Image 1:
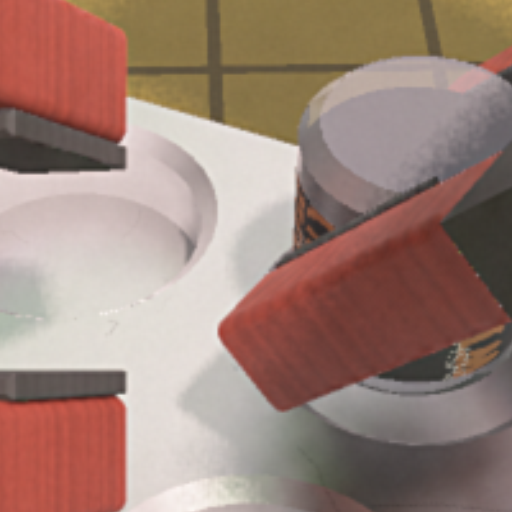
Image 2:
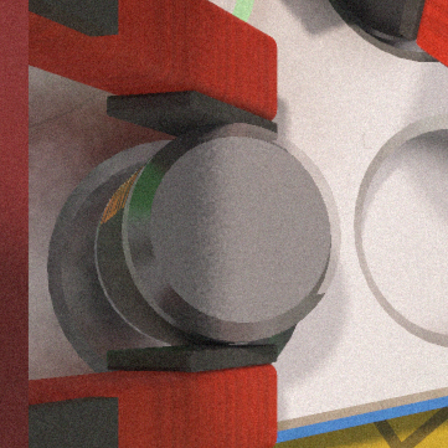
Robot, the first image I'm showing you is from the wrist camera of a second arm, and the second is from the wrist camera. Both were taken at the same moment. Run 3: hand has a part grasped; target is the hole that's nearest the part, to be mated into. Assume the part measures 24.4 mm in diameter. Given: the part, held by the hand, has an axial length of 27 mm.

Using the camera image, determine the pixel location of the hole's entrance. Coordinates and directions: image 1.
(412, 321)
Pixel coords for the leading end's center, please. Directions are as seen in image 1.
(404, 320)
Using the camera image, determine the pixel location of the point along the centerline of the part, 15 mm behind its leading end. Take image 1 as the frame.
(417, 217)
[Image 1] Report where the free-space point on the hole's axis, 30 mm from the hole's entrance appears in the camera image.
(440, 98)
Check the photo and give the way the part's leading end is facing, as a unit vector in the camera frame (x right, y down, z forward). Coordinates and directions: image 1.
[-0.01, 0.66, 0.75]
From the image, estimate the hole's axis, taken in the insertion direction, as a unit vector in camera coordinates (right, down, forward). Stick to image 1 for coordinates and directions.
[-0.01, 0.68, 0.73]
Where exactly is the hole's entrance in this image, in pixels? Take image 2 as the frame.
(183, 271)
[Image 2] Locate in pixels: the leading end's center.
(186, 254)
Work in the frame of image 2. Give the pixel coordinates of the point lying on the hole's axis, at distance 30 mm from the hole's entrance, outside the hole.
(249, 252)
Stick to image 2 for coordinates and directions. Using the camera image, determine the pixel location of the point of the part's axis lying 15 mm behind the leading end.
(215, 241)
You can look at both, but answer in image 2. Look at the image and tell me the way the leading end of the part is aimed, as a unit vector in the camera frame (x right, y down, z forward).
[-0.38, 0.06, 0.92]
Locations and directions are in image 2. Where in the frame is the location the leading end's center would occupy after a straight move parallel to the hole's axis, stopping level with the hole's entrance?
(183, 255)
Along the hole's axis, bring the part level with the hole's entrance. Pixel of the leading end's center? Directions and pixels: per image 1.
(403, 332)
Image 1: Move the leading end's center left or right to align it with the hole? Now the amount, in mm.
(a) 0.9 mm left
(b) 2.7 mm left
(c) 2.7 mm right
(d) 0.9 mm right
d
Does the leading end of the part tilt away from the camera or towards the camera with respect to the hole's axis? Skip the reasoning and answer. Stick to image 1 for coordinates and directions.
Away
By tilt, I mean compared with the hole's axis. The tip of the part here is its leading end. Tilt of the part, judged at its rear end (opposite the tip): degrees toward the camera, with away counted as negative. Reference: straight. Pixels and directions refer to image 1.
2°
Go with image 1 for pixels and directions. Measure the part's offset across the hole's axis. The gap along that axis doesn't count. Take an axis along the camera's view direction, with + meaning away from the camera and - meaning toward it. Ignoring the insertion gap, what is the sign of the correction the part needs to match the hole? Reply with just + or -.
+
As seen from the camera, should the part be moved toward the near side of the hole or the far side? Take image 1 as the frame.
far
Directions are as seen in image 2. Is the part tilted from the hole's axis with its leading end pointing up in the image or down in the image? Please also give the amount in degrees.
1 deg down
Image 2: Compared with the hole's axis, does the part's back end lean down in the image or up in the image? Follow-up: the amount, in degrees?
1 deg up
